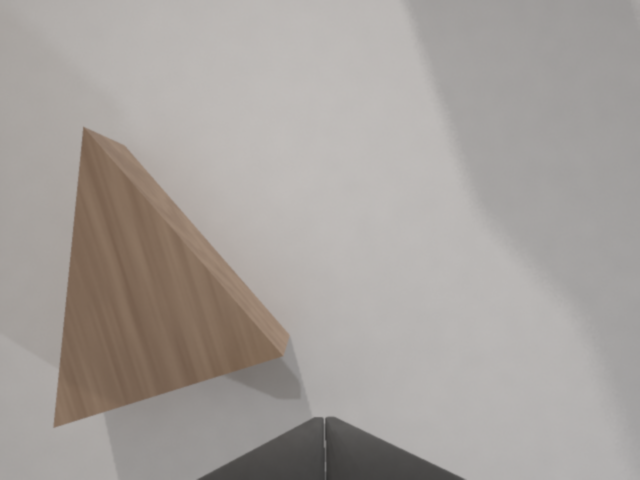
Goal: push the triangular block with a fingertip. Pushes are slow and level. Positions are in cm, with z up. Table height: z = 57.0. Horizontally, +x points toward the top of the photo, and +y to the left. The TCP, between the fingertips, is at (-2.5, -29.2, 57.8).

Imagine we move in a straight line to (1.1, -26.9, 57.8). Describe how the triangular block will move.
It slides, and turns counterclockwise by about 20° (seen from above).
